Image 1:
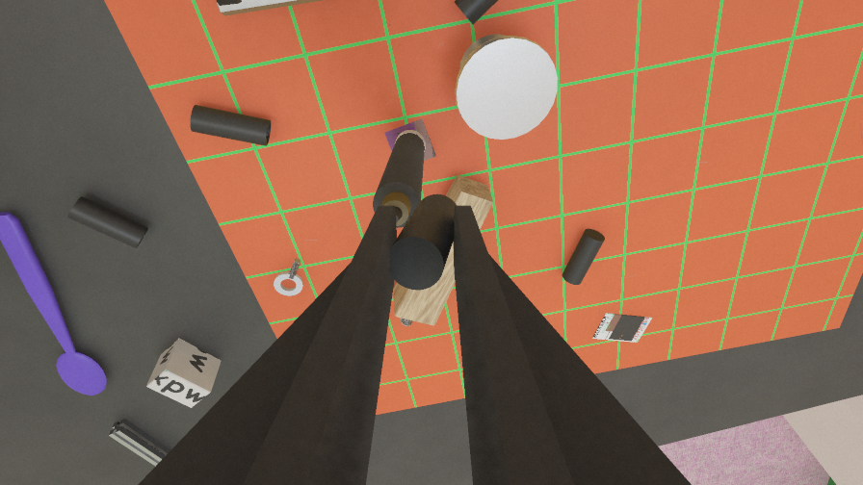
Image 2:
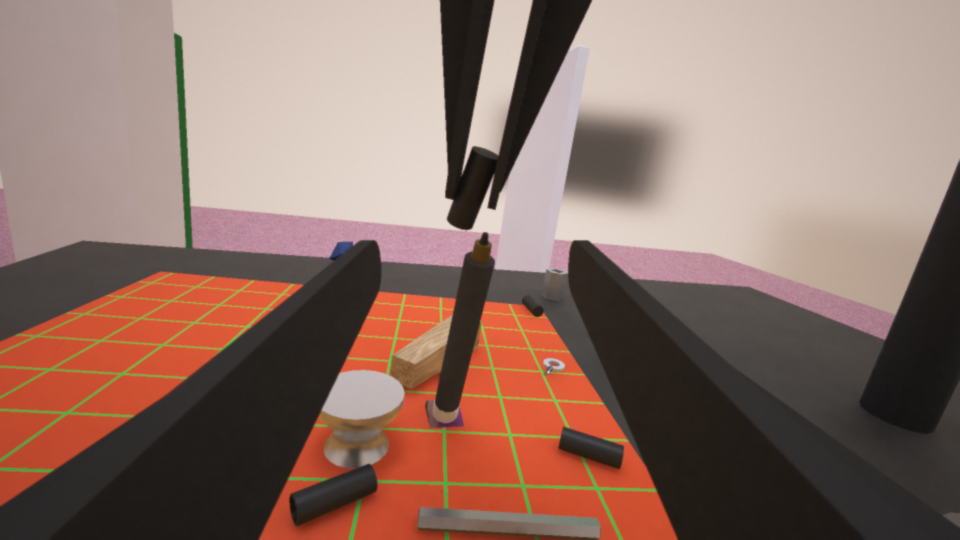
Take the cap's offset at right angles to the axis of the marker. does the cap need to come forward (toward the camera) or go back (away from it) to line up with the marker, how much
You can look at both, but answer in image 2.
back, 1.2 mm
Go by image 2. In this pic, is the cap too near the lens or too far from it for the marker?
Too near
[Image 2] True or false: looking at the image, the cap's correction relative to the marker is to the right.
True
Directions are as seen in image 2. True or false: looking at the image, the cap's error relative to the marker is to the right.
False
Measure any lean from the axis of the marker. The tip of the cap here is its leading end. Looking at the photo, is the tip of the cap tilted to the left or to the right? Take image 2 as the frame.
To the left.
